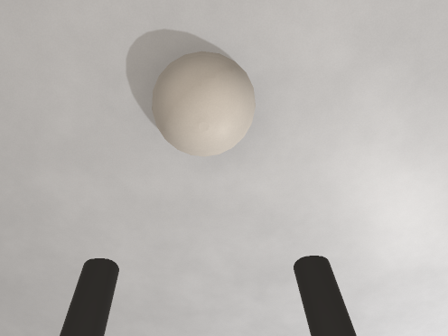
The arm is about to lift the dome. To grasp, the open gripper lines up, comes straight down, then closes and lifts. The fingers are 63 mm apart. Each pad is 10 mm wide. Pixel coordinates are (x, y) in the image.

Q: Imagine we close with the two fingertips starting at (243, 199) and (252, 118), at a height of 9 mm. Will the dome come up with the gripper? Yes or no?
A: No
